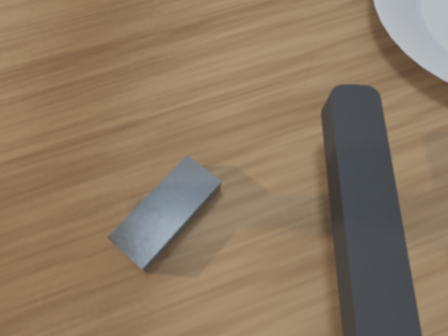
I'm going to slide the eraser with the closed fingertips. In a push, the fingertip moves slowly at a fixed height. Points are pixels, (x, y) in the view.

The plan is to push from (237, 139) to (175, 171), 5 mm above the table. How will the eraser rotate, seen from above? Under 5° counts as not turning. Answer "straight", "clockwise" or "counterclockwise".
counterclockwise
